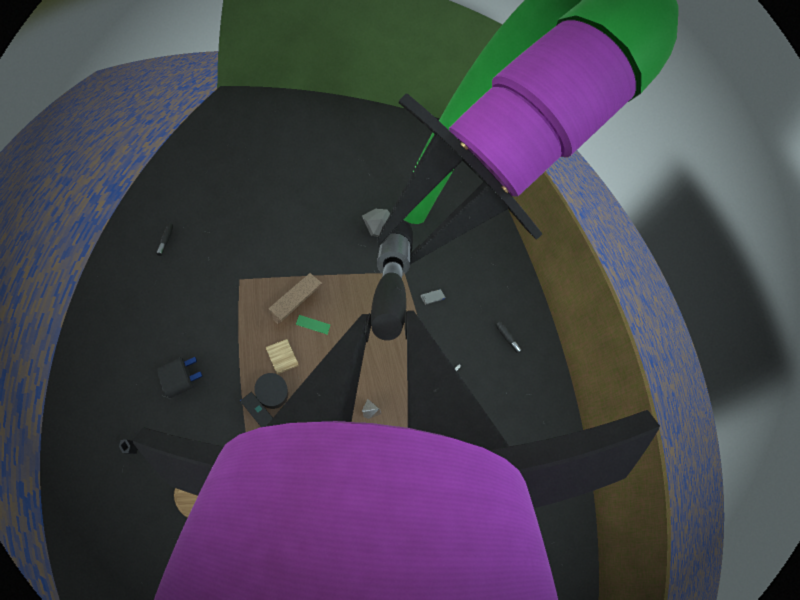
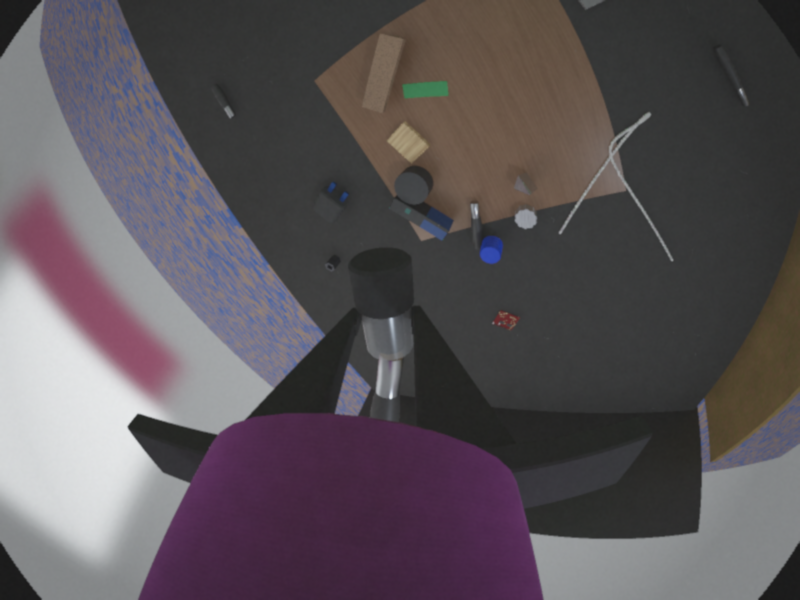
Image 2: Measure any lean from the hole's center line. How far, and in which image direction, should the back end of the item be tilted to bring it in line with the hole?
12° to the right
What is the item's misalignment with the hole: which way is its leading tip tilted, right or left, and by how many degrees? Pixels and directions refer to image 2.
Right, 12 degrees
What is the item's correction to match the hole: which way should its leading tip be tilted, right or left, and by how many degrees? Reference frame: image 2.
Left, 12 degrees
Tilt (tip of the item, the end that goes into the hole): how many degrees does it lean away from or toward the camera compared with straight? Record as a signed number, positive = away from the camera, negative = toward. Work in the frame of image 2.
14°
